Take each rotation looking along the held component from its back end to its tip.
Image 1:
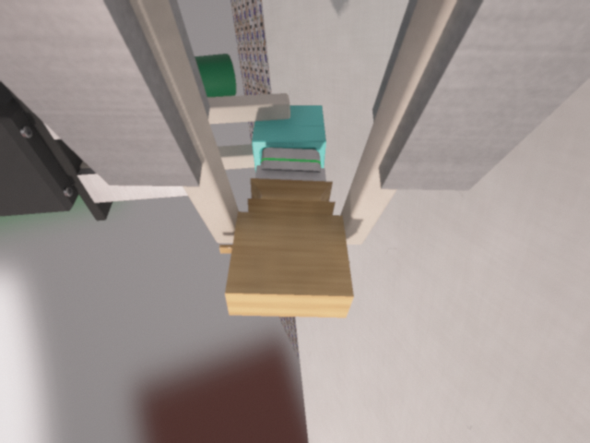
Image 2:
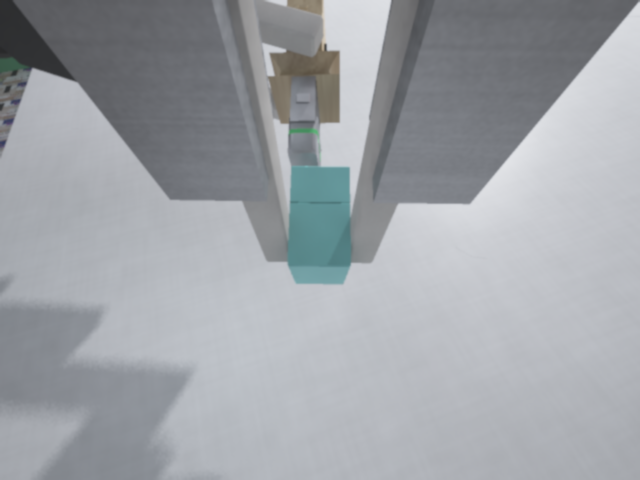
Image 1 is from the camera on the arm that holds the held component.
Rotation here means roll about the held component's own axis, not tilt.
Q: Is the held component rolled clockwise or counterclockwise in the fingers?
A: clockwise
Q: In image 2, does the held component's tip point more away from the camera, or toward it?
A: toward
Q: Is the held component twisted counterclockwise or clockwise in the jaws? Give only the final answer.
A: clockwise
